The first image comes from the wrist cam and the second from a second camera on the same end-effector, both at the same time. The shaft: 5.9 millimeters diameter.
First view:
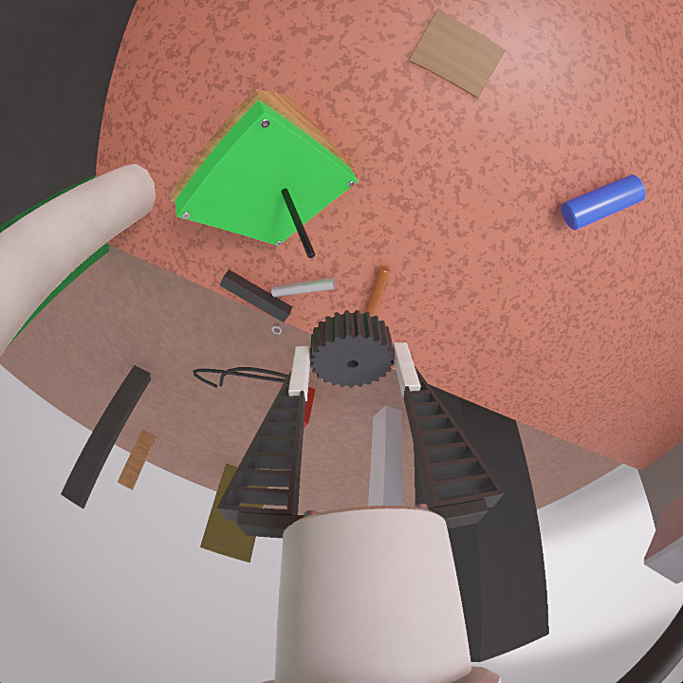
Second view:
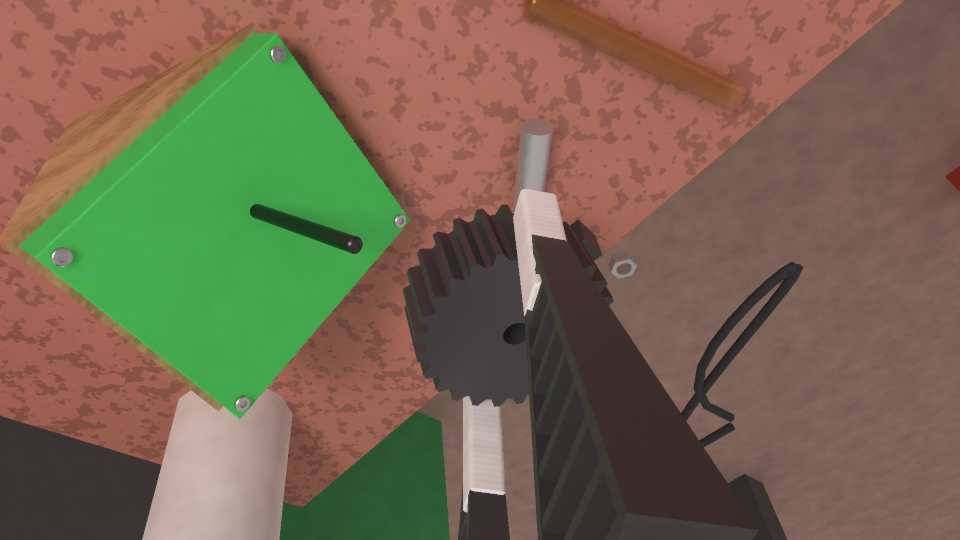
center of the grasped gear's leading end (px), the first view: [350, 339]
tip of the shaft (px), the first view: [311, 256]
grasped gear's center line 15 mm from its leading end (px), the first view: [352, 358]
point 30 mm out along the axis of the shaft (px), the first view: [327, 292]
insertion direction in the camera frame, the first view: [-0.37, -0.90, 0.24]
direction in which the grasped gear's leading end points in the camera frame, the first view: [-0.02, -0.73, 0.69]
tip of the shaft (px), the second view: [356, 245]
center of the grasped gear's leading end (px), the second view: [496, 285]
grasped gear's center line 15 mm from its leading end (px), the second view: [511, 321]
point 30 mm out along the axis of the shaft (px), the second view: [414, 265]
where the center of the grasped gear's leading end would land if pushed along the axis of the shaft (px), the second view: [355, 238]
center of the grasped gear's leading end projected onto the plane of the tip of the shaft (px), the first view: [315, 254]
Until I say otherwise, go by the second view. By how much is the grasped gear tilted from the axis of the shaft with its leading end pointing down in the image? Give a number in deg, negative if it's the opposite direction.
-29
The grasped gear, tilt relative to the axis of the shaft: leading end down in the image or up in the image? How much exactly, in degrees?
up, 29 degrees
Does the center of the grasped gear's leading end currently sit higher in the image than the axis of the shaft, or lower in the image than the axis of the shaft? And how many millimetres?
higher, 2 mm
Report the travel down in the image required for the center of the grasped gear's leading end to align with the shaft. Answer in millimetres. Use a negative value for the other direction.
2
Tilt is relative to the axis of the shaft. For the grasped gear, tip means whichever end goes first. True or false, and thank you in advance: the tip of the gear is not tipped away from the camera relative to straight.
False
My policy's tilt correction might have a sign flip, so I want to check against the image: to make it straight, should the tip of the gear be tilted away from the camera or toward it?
The tip should be tilted toward the camera.
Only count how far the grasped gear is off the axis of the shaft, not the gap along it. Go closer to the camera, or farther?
Farther.
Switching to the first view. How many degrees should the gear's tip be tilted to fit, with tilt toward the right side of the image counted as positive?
-14°
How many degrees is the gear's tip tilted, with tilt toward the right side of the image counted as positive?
14°
